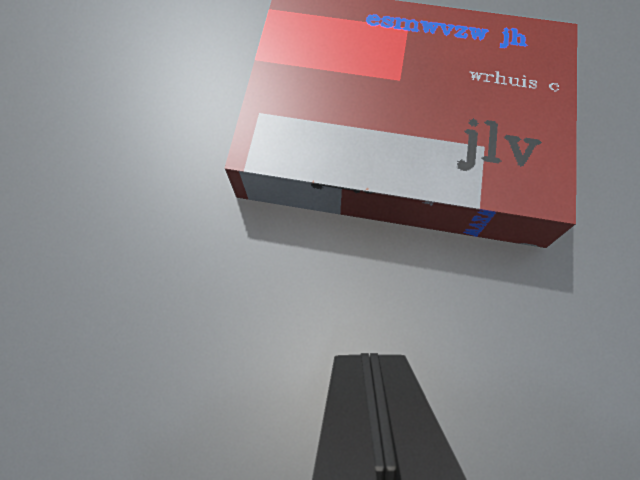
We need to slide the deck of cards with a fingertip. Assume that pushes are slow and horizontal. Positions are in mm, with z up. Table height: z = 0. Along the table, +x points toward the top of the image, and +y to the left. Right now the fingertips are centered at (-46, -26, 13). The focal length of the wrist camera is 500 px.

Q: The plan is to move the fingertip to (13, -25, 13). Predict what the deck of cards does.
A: It slides, and turns clockwise by about 10° (seen from above).

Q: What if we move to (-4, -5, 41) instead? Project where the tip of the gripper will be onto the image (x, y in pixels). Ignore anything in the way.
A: (273, 147)
